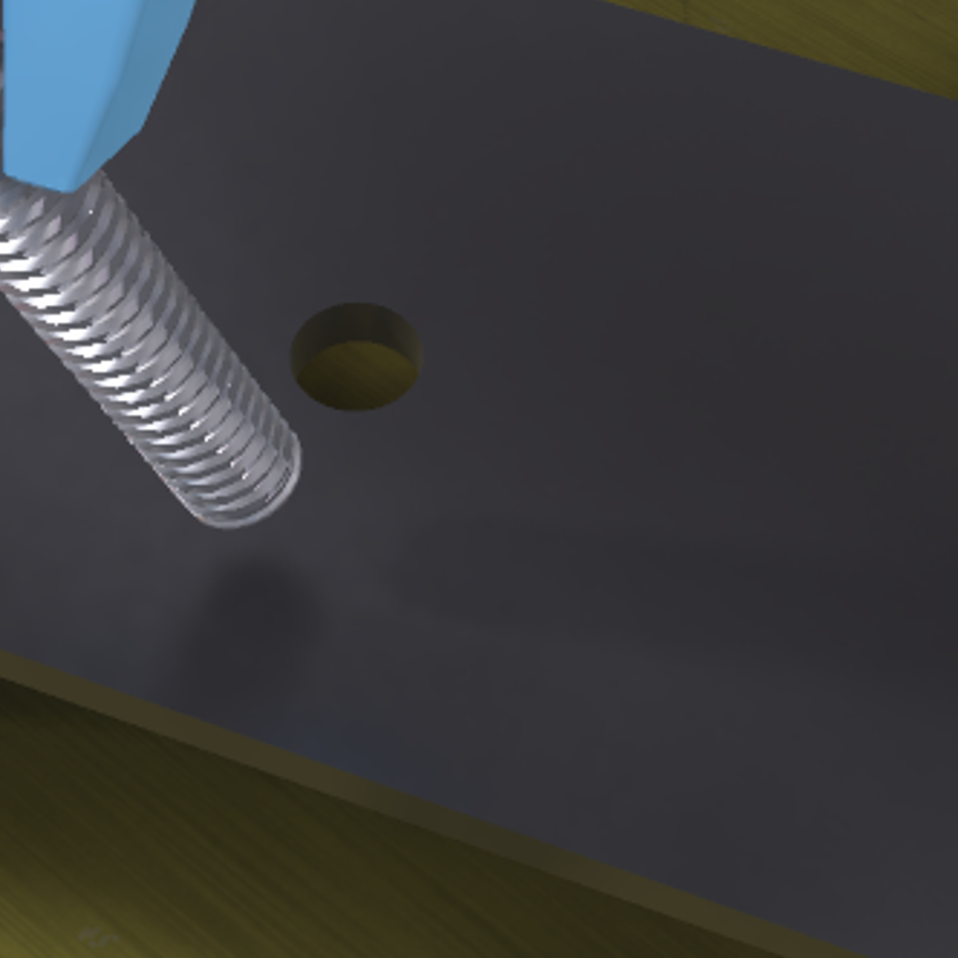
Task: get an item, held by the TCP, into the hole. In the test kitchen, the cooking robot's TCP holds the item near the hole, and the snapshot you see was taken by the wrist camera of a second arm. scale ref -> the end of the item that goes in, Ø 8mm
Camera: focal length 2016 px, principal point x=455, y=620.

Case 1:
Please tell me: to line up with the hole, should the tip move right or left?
right
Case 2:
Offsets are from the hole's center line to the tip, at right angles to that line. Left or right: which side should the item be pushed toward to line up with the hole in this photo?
right
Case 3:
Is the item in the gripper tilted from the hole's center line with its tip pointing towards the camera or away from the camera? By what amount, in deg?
3.0° towards
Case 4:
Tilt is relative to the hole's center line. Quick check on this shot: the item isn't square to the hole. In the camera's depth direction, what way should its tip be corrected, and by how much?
Away from the camera, 3.0°
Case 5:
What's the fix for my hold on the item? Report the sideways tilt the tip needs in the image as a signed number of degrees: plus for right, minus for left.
-19.3°
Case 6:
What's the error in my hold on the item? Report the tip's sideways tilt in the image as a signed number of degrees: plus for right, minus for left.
19.3°
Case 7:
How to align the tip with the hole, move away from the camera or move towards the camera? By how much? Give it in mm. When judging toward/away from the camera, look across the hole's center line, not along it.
14 mm away
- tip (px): x=244, y=476
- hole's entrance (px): x=356, y=356
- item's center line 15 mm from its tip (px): x=131, y=332
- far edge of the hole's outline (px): x=350, y=302
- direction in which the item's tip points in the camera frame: [0.32, 0.46, 0.83]
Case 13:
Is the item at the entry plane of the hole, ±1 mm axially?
no
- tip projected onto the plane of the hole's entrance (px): x=254, y=544
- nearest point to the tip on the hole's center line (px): x=352, y=281
